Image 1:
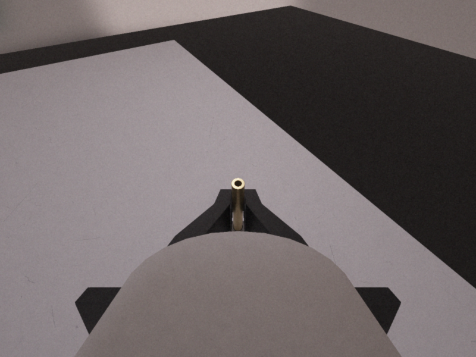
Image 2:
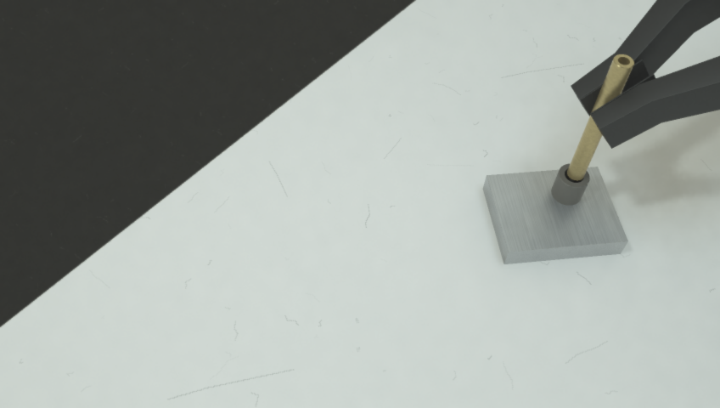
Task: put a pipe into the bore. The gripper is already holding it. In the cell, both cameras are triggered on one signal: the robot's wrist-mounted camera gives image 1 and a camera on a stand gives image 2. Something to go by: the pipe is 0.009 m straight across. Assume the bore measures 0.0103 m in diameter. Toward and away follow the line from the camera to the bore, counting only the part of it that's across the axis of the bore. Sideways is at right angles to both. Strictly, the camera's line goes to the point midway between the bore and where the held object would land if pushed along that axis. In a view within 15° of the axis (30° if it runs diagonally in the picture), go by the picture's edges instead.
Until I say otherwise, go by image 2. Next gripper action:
It's lined up and straight, so slide it straight in.

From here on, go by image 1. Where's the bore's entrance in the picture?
[237, 226]

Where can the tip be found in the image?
[237, 226]

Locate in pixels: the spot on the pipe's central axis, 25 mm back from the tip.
[237, 216]

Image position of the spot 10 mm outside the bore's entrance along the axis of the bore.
[237, 222]

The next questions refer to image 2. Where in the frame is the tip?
[575, 173]

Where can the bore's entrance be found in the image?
[574, 175]

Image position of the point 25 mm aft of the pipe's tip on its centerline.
[589, 142]

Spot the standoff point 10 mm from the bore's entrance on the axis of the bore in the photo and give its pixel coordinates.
[579, 162]

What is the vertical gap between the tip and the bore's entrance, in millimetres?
1.1

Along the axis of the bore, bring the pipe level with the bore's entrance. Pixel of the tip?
[575, 175]

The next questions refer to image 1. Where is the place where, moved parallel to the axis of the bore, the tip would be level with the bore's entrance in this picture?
[237, 226]
